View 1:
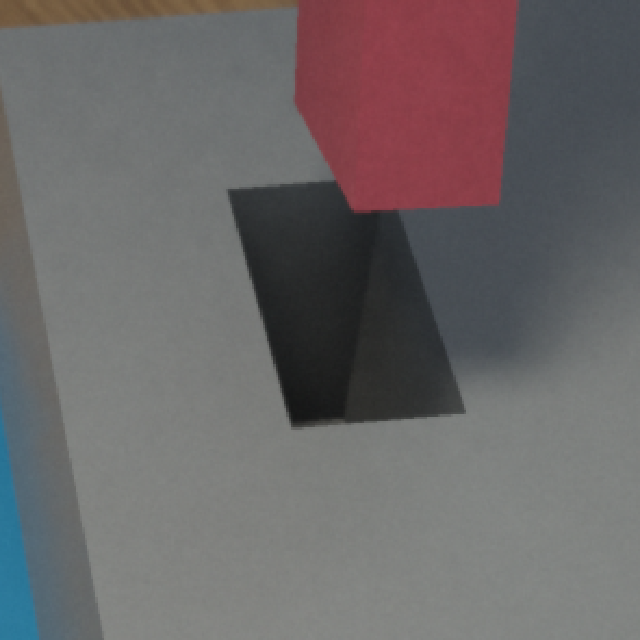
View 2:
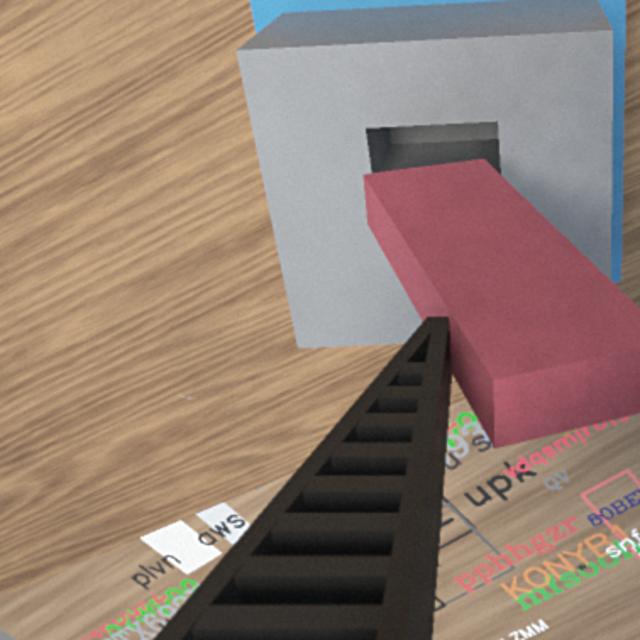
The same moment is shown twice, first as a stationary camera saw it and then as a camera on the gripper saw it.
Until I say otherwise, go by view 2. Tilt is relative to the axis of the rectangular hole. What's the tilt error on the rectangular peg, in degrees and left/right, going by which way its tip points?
20.1° left
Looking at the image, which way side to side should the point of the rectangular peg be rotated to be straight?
Right
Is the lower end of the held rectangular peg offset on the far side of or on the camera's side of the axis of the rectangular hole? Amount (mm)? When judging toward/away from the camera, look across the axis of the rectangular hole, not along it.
Far side, 2 mm
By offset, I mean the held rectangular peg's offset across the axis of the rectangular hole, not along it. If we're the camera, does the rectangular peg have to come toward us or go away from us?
toward us
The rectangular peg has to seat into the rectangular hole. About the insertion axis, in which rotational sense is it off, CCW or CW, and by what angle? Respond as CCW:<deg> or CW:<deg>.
CW:3.0
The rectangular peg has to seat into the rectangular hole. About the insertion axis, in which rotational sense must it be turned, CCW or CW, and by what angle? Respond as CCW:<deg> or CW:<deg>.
CCW:3.0
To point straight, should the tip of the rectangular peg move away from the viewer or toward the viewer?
toward
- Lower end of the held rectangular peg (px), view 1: (390, 150)
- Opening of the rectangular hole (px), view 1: (341, 296)
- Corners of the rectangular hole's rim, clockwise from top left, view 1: (226, 189), (386, 176), (467, 413), (291, 428)
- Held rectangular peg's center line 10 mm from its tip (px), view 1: (398, 31)
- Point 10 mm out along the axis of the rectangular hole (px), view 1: (355, 211)
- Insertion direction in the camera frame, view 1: [0.01, 0.62, 0.79]
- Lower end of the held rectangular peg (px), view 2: (426, 191)
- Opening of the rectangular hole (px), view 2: (434, 156)
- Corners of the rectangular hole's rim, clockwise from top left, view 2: (365, 128), (497, 121), (501, 183), (373, 189)
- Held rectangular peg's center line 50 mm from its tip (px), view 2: (507, 294)
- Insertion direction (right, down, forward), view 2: [0.00, -0.48, 0.87]
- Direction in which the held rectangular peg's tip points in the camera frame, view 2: [-0.35, -0.45, 0.82]
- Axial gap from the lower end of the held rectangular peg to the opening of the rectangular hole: 17 mm
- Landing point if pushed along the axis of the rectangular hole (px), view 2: (432, 163)
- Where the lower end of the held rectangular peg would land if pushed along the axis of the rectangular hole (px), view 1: (363, 300)
